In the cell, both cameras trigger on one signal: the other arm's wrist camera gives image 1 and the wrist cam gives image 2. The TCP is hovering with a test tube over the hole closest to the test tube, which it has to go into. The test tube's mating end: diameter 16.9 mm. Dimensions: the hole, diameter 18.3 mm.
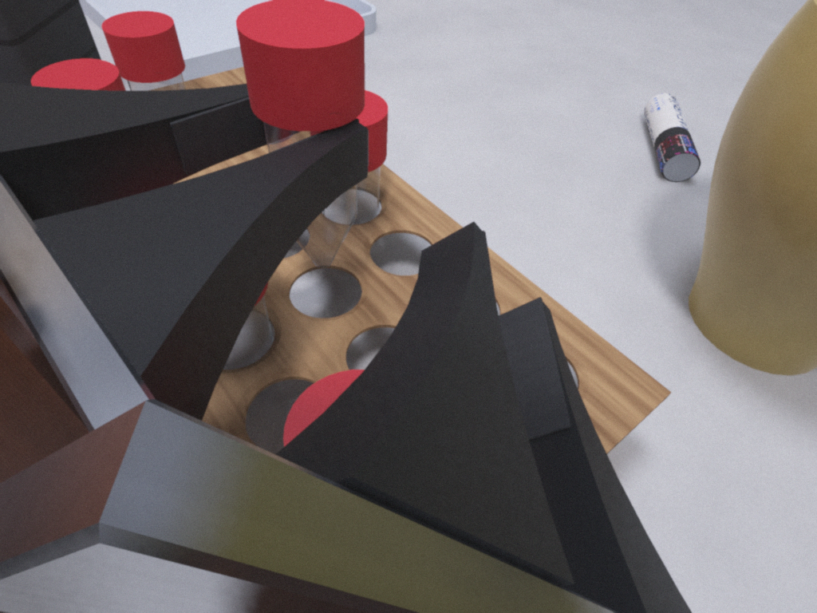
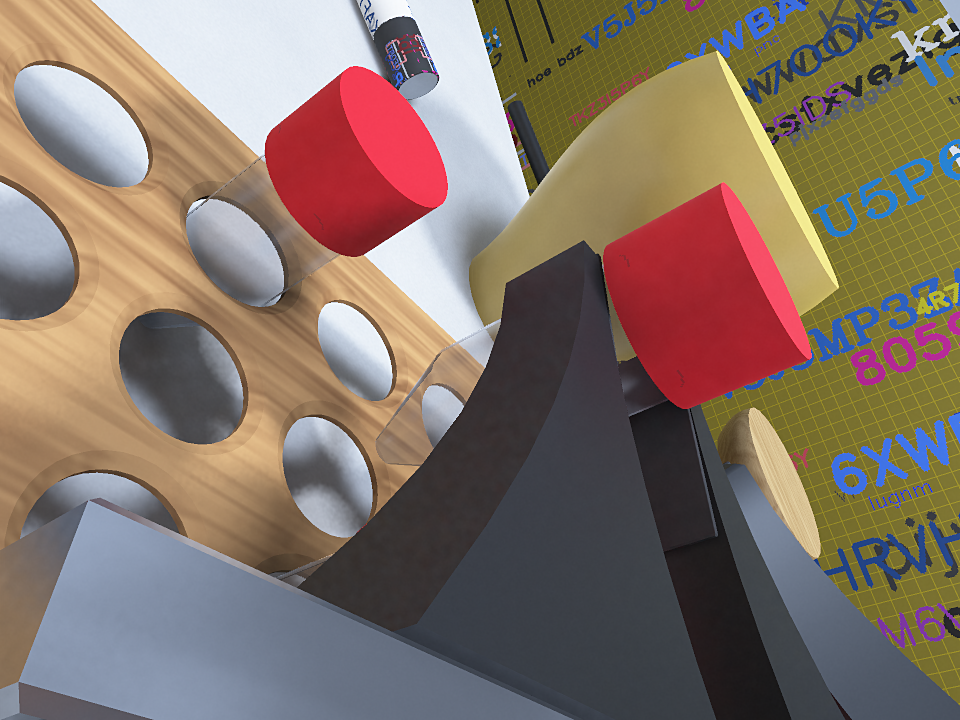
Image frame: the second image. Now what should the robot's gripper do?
It's lined up and straight, so slide it straight in.

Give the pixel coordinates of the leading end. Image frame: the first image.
(323, 261)

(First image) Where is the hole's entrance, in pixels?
(325, 287)

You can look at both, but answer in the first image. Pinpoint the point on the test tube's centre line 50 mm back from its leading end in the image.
(303, 43)

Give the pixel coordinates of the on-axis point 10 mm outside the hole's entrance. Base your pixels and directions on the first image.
(323, 258)

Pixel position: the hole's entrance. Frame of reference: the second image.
(338, 471)

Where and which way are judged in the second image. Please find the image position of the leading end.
(386, 449)

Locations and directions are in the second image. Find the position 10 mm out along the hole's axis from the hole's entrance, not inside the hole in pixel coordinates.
(390, 446)

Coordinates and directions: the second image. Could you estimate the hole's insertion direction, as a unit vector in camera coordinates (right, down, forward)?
[-0.79, 0.40, 0.46]

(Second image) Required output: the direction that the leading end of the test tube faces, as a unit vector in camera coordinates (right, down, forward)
[-0.79, 0.40, 0.46]

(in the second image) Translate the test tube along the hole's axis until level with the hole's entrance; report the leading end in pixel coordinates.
(338, 472)

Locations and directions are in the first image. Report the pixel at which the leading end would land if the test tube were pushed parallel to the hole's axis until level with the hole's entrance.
(325, 287)

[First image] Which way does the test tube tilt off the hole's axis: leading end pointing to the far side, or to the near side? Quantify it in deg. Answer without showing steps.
0°
